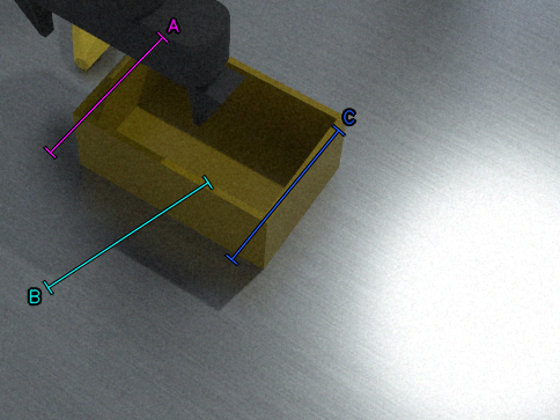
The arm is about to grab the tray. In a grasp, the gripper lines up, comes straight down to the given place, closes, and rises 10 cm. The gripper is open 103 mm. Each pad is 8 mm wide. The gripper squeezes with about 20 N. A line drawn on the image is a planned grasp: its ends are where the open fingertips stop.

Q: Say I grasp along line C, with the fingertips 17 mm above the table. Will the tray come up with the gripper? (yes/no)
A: yes
